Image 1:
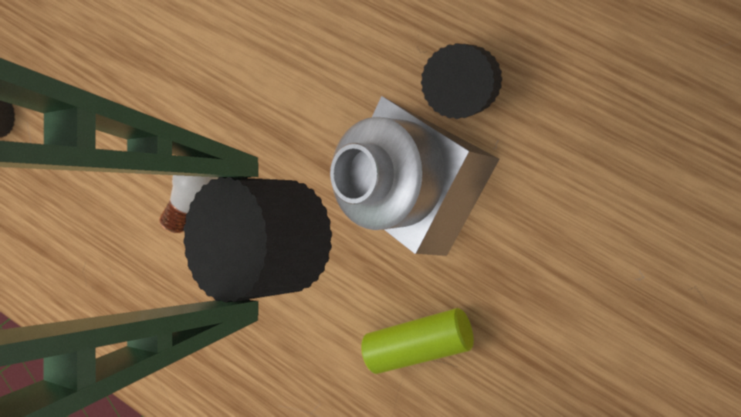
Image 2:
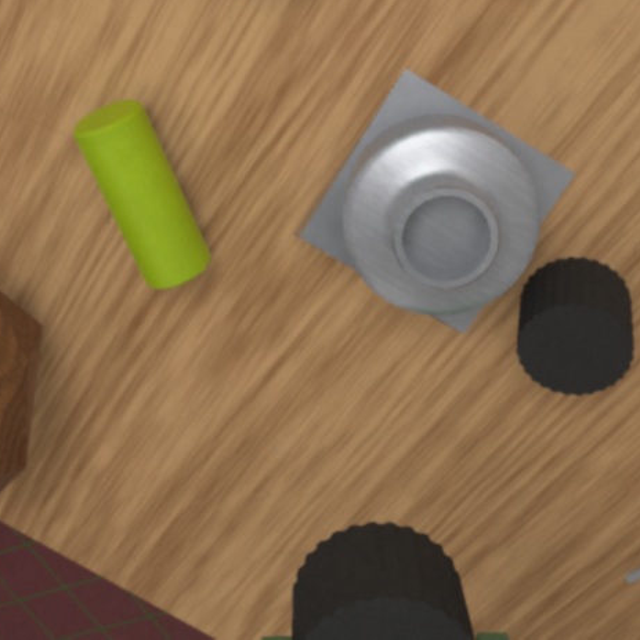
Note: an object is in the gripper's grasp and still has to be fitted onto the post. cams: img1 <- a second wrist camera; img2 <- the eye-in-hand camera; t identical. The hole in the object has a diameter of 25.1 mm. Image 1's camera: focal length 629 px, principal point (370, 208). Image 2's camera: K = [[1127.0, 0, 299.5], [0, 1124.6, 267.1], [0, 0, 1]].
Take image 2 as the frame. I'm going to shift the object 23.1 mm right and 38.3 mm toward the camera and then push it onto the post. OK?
No. Swing the object's tail end 2.4 degrees left, pivoting on its leading end. Then make that move, and guide it straight on.
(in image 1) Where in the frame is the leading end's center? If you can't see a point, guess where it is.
(289, 236)
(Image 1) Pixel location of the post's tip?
(352, 173)
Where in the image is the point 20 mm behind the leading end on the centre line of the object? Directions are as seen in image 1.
(228, 239)
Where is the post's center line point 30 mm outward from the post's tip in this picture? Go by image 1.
(300, 173)
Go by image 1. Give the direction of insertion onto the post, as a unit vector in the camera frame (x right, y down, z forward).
[0.60, -0.04, 0.80]
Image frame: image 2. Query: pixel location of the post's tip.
(446, 238)
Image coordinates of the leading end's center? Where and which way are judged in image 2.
(377, 596)
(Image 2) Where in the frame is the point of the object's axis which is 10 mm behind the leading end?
(381, 632)
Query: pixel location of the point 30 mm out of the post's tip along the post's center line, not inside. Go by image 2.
(458, 278)
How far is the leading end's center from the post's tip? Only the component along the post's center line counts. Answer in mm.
79.2 mm
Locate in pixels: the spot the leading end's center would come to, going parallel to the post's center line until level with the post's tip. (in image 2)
(369, 406)
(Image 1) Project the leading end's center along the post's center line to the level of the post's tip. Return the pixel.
(444, 218)
